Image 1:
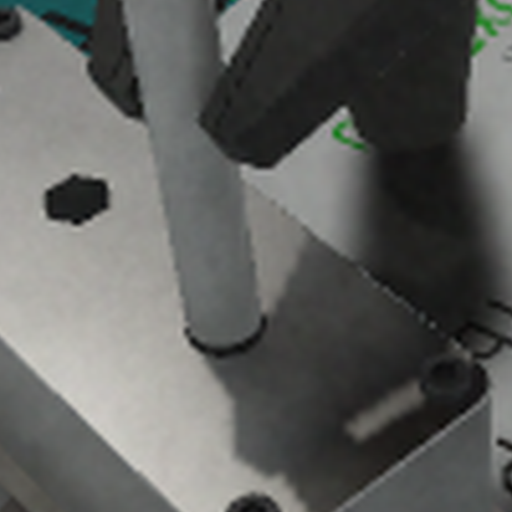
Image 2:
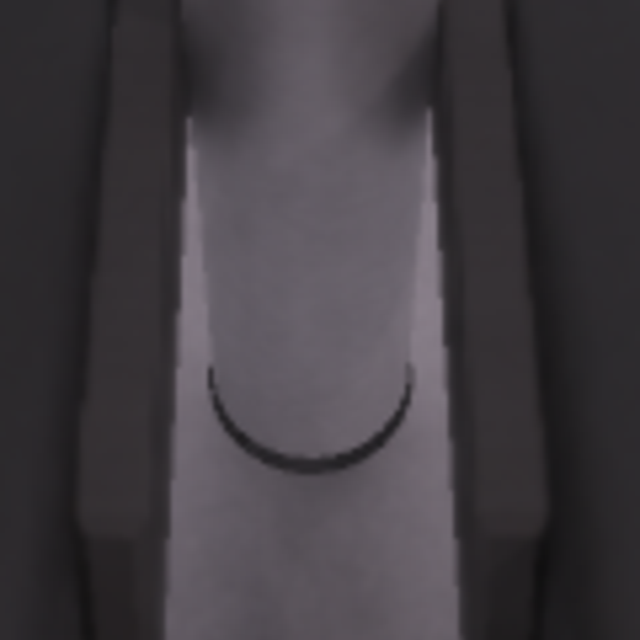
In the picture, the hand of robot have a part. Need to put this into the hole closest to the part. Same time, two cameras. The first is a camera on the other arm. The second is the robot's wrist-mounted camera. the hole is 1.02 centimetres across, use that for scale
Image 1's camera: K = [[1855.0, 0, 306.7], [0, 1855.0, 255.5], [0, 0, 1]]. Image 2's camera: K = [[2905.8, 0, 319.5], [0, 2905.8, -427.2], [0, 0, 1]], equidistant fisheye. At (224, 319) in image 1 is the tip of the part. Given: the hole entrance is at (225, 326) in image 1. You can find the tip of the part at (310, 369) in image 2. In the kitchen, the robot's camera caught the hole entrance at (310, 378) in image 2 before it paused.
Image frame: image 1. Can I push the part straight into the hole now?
Yes. It's lined up and straight, so slide it straight in.
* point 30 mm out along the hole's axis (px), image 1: (196, 152)
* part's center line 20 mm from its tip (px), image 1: (204, 206)
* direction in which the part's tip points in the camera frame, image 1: [0.08, 0.69, 0.72]
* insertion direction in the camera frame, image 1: [0.08, 0.69, 0.72]
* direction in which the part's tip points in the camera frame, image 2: [0.00, 0.59, 0.81]
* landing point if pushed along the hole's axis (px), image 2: (310, 378)
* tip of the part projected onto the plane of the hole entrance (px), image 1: (225, 326)
